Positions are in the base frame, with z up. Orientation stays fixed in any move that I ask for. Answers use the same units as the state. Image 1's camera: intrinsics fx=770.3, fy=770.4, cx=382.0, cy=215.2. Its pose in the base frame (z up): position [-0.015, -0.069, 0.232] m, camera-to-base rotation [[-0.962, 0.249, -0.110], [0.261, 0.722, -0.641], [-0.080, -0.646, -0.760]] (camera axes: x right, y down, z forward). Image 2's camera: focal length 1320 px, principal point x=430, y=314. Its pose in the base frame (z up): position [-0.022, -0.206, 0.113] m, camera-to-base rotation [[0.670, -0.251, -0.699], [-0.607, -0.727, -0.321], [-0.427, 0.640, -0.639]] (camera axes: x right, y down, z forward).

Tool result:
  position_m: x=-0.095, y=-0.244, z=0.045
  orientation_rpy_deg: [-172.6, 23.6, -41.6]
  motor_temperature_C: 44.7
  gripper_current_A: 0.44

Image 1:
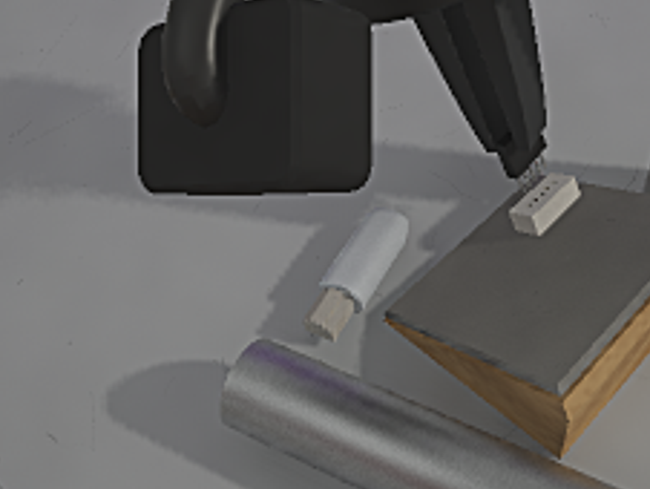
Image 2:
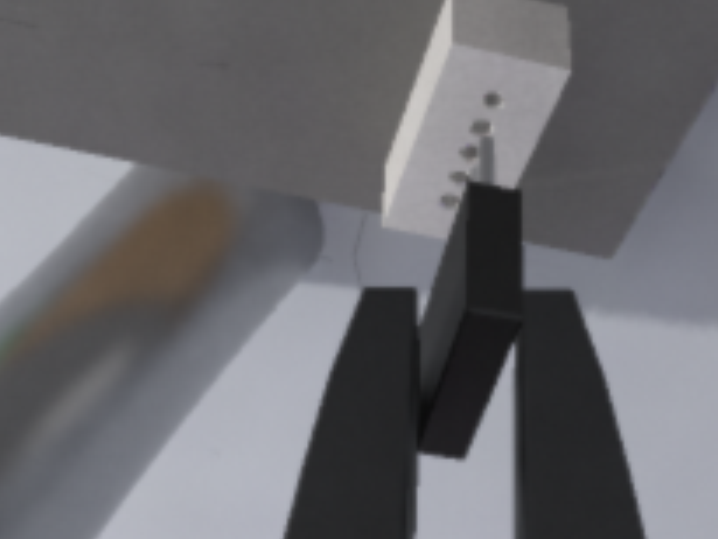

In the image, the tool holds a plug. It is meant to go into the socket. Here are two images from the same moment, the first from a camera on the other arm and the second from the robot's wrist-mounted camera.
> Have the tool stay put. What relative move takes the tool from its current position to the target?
x=0.000, y=0.000, z=0.000
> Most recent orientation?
[-172.6, 23.6, -41.6]
